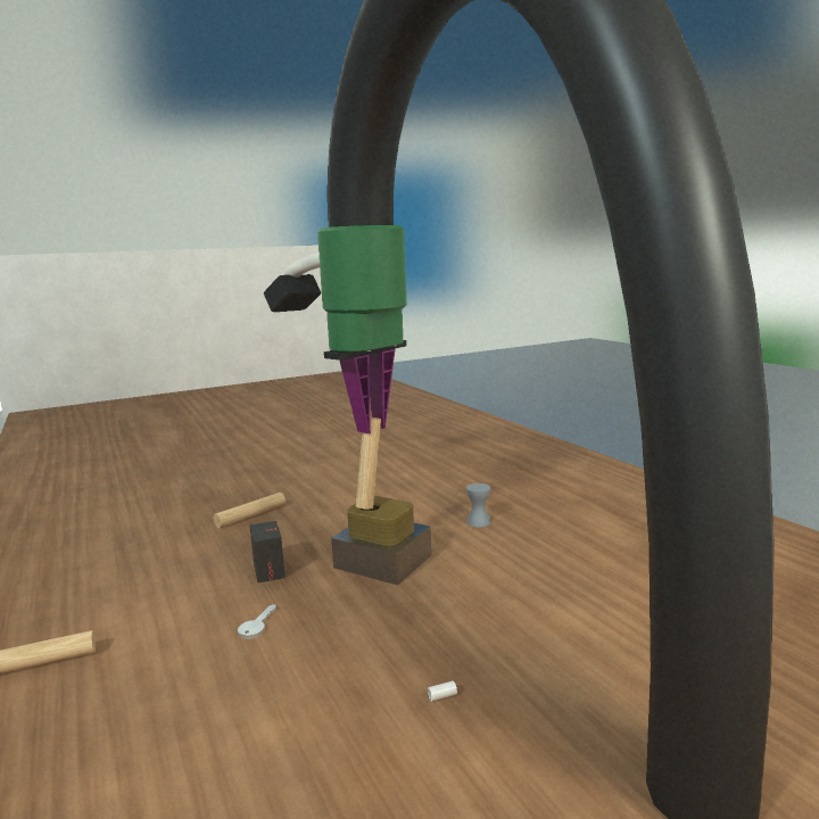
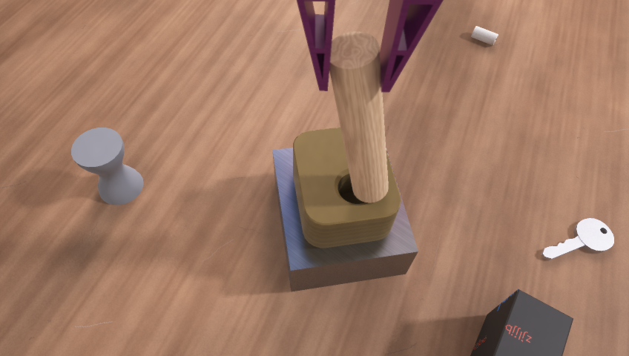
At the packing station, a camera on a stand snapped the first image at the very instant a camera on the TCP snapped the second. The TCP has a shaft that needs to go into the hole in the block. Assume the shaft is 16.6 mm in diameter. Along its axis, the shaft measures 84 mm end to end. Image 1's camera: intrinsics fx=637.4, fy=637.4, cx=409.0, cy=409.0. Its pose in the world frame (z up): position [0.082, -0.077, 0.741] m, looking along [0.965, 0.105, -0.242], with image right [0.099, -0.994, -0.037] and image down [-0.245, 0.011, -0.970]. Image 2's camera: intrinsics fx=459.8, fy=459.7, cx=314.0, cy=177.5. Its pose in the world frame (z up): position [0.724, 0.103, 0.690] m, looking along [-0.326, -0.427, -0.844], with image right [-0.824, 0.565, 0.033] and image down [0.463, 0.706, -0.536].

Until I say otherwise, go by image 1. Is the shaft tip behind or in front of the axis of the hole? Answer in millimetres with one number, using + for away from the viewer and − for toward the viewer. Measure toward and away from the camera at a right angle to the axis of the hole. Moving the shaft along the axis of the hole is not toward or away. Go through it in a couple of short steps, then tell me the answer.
Image 1: lower end at (364, 506), hole at (370, 506)
Image 2: lower end at (370, 187), hole at (356, 186)
Let g be the gap along the axis, d the offset away from image 1's camera, and s the offset to the right in image 1
s ≈ -5.5 mm
In image 1 it looks 0.4 mm out along the axis: 0.92 g + 0.38 d = 0.4
In image 2 it looks 0.9 mm out along the axis: 0.53 g - 0.72 d + 0.45 s = 0.9
Solving: g = 1.8 mm, d = -3.3 mm
Answer: -3.3
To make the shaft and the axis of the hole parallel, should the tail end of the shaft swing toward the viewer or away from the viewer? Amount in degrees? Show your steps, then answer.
If it were straight, the shaft would be seen about 68° from end-on
It's seen about 76° from end-on
Its tail end leans 76 - 68 = 8° away from the viewer, so its lower end points toward the viewer
Answer: 8° toward
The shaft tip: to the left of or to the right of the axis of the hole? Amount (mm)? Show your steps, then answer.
Lower end at (364, 506), hole at (370, 506)
Gap along the axis ≈ 1.8 mm
Pushed straight in, it lands at (364, 508)
Its miss has a component of 5.9 px to the left
Scale that way ≈ 1.06 px/mm
Offset = 5.9 / 1.06 = 5.6 mm
Answer: 5.6 mm left
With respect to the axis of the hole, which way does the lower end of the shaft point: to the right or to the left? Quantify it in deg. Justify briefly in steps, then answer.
Lower end at (364, 506)
50 mm back along its center line: (369, 454)
If it were straight, that would be at (361, 456)
The difference has a component of 7.6 px to the right
At about 1.08 px/mm, that's 7.6 / 1.08 = 7.0 mm
Its tail end leans asin(7.0 / 50) = 8° that way, so its lower end points to the left
Answer: 8° left
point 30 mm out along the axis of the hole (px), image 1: (368, 476)
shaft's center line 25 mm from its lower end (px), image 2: (366, 156)
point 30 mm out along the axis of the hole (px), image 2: (364, 148)
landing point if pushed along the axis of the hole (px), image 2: (369, 189)
